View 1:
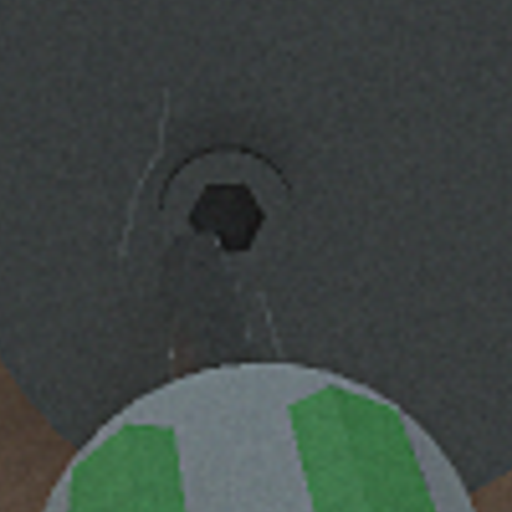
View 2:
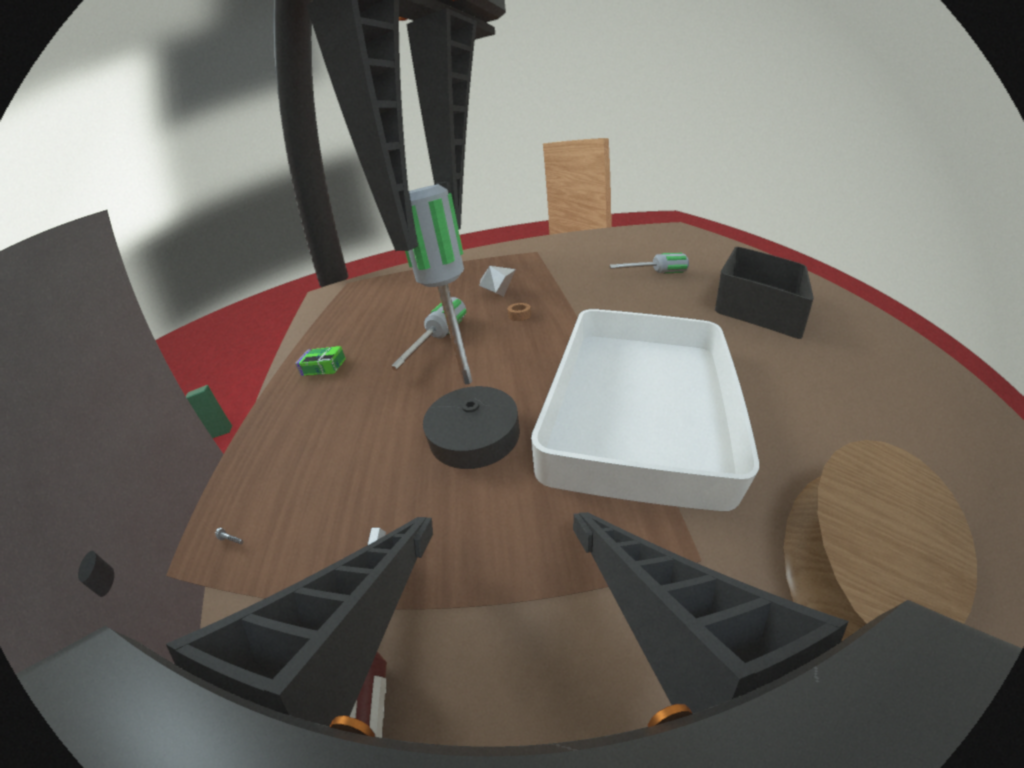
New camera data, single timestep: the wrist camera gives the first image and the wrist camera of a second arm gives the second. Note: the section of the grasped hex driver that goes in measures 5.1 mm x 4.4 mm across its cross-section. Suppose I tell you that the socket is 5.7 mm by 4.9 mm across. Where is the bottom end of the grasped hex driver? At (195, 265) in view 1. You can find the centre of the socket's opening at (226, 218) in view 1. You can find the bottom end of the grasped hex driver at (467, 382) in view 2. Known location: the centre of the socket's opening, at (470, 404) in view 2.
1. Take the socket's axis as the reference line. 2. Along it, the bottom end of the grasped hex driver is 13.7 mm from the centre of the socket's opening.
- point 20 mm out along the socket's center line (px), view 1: (229, 283)
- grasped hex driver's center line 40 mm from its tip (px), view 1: (229, 449)
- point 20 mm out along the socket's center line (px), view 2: (463, 375)
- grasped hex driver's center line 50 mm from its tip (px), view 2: (445, 298)
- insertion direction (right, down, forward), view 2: [0.10, 0.80, 0.59]
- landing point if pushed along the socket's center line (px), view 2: (472, 401)
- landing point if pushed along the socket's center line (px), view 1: (195, 221)
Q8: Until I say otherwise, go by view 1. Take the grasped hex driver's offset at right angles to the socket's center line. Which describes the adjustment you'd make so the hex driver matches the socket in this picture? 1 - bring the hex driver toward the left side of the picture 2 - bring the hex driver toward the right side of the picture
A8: 2
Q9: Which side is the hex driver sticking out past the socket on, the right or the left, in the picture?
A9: left
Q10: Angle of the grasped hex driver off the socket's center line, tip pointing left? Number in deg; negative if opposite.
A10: 2.8
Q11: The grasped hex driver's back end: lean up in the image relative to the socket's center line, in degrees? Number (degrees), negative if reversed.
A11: -1.3
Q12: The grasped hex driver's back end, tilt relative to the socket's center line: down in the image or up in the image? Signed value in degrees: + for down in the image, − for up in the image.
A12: 1.3
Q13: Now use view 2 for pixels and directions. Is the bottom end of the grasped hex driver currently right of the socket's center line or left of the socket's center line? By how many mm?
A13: right, 1 mm
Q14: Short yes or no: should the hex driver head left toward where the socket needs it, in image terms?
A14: Yes
